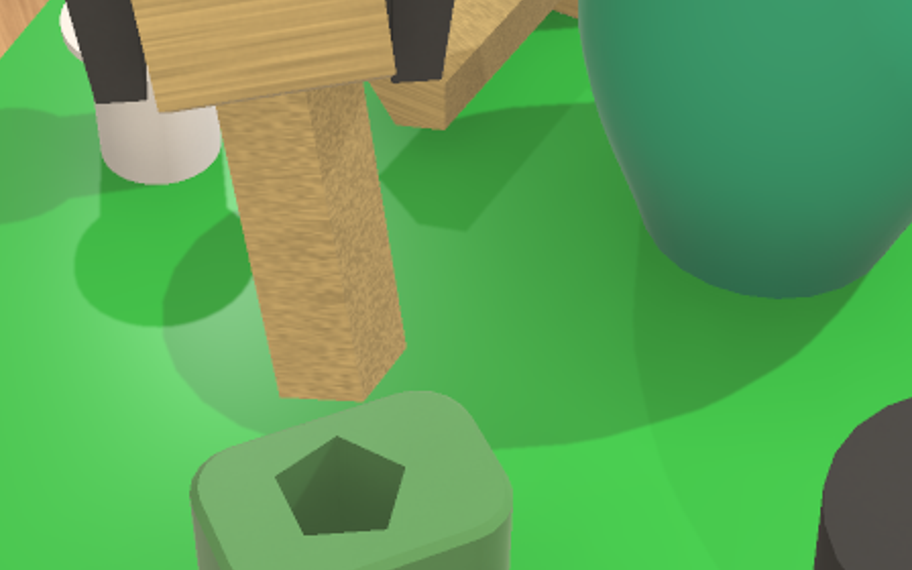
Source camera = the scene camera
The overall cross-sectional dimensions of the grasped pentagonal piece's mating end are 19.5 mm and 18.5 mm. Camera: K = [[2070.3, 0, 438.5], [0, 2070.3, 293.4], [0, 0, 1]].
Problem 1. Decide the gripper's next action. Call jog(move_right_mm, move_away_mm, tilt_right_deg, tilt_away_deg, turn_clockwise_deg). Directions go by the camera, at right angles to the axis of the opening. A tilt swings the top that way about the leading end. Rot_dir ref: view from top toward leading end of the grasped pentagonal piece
jog(0.2, -1.2, 7, -6, -17)

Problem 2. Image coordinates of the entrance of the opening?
(341, 488)

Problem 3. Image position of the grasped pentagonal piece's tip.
(335, 359)

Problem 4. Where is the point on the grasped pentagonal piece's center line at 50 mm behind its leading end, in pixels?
(278, 66)

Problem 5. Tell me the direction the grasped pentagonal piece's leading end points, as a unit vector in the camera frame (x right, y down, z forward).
[0.11, 0.76, 0.64]

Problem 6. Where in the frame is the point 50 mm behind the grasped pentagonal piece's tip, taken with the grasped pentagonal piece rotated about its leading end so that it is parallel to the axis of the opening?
(324, 86)

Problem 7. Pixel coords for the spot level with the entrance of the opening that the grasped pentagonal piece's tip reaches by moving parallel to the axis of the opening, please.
(339, 482)

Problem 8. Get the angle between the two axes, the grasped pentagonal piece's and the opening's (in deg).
9°

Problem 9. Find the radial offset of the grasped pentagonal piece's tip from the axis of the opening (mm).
1.3 mm
